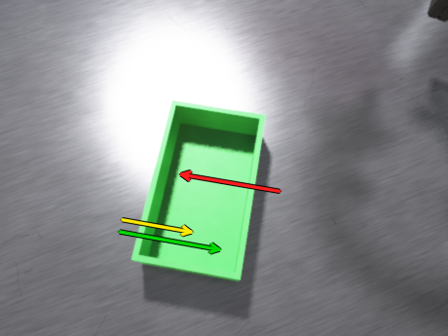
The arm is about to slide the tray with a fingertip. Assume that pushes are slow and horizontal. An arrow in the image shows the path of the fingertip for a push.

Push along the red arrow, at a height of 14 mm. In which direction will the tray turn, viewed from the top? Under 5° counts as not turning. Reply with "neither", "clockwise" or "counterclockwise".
counterclockwise

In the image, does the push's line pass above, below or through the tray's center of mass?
Above it

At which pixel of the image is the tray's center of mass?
(204, 190)

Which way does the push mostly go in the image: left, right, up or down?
left

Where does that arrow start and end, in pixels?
From (279, 191) to (181, 174)
